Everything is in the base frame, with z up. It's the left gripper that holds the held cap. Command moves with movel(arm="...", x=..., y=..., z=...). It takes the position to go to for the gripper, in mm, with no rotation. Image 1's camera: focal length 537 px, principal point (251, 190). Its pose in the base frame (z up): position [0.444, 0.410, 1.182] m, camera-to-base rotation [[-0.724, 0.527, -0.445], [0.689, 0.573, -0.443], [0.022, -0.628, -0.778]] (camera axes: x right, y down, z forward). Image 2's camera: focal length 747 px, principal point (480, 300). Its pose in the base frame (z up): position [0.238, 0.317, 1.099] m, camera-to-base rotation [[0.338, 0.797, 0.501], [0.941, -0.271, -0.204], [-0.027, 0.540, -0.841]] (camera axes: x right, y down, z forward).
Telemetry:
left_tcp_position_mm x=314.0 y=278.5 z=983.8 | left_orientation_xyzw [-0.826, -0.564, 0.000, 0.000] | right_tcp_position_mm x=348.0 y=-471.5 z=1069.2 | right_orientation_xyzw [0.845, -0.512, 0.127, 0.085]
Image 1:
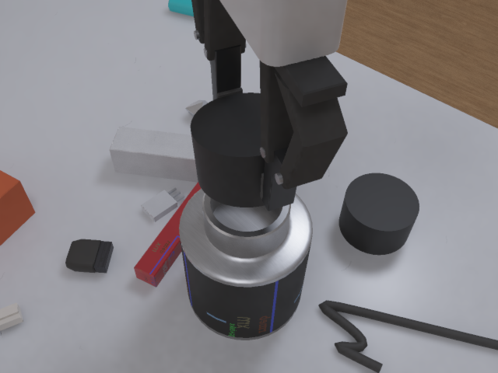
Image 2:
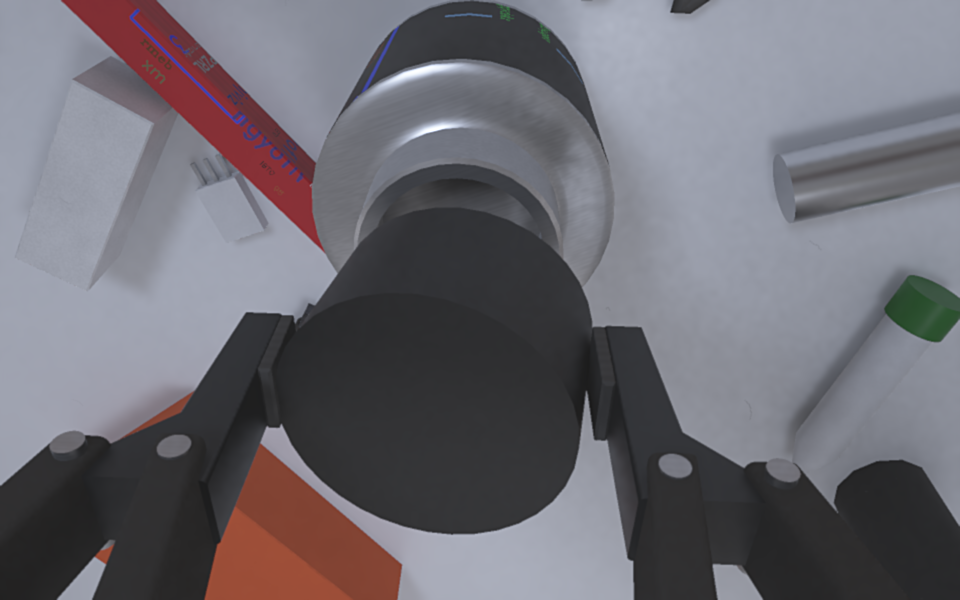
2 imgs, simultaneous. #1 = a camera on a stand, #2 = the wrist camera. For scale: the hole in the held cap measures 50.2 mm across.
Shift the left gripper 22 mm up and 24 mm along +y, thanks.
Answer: movel(arm="left", x=314.0, y=302.5, z=1005.8)
